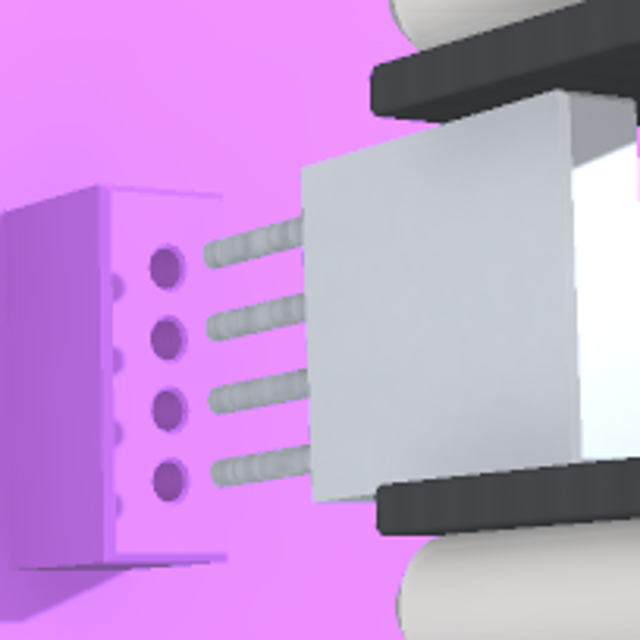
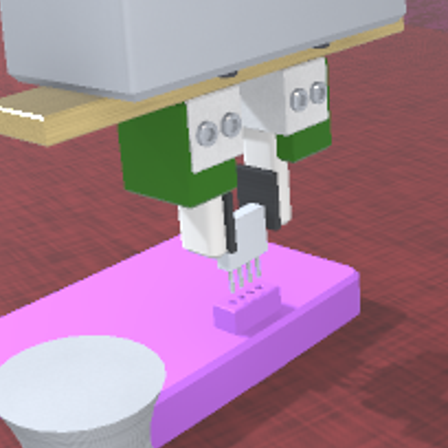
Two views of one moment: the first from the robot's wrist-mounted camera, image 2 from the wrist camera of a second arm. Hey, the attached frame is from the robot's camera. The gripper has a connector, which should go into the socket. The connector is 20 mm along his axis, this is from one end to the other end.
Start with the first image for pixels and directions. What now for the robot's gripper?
It's lined up and straight, so slide it straight in.
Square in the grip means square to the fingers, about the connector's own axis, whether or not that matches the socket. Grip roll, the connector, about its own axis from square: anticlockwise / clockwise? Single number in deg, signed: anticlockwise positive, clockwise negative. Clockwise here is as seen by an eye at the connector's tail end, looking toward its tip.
0
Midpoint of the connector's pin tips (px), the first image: (216, 364)
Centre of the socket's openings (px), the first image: (169, 374)
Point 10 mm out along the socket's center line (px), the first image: (332, 345)
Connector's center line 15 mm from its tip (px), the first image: (490, 305)
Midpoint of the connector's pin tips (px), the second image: (246, 284)
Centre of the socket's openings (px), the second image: (246, 294)
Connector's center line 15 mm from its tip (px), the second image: (240, 232)
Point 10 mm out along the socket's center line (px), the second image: (244, 260)
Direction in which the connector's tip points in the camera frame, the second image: [0.06, 0.95, 0.30]
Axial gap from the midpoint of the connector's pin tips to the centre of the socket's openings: 3 mm
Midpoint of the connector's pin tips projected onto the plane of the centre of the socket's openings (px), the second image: (246, 294)
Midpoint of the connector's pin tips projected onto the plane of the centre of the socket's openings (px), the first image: (168, 373)
